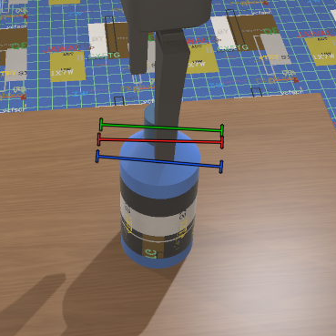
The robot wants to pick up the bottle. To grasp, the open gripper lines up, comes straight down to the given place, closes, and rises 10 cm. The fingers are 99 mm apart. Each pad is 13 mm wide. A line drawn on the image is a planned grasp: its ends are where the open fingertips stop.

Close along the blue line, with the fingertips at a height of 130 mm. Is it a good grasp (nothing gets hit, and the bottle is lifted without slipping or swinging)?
No
